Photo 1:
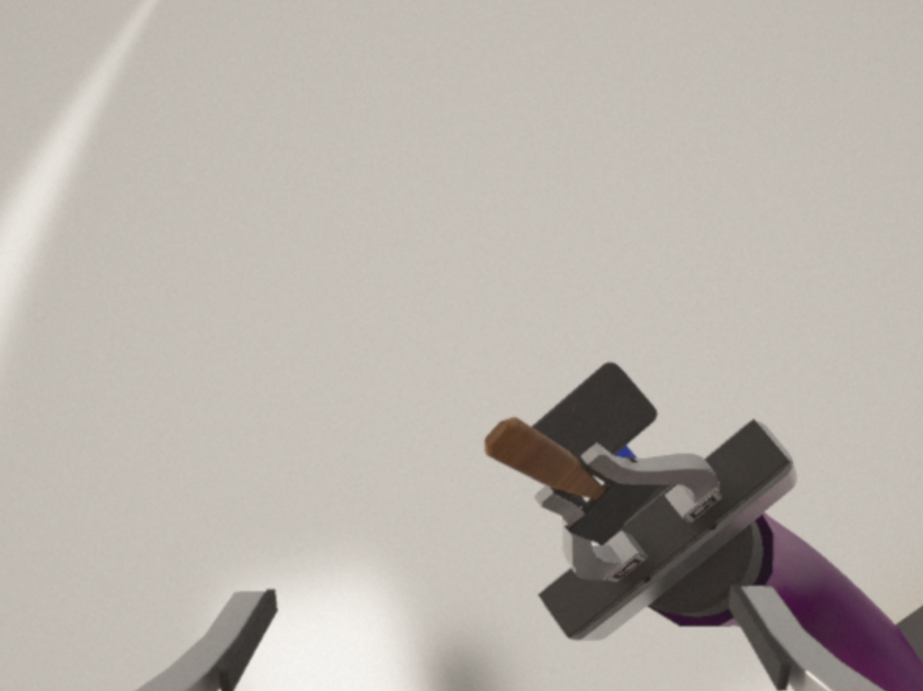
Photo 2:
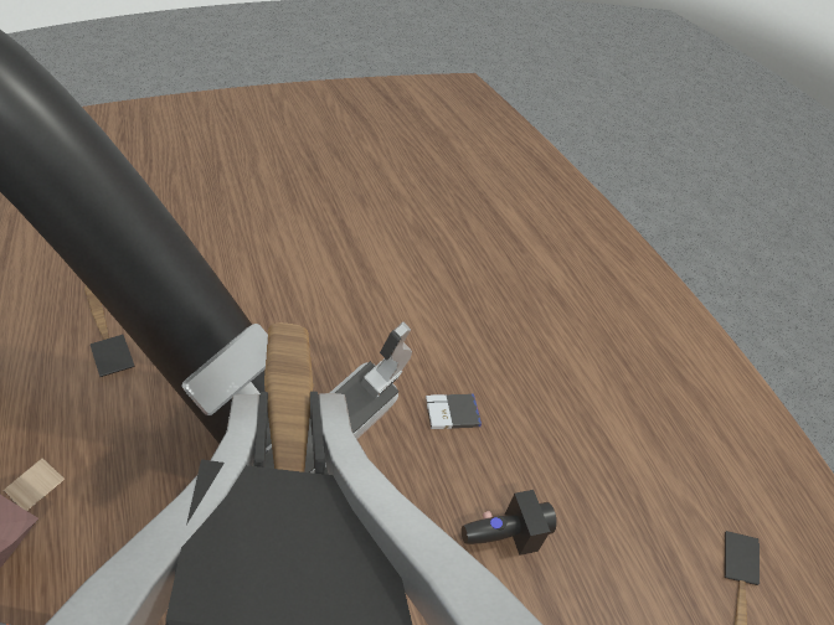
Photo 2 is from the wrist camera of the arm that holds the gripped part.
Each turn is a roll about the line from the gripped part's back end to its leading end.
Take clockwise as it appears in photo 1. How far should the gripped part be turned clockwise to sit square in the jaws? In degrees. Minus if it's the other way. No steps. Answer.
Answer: 8
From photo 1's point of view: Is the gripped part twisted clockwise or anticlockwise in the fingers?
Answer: Anticlockwise
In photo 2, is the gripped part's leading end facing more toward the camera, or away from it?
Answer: Away
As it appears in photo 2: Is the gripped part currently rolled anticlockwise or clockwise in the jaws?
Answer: Clockwise
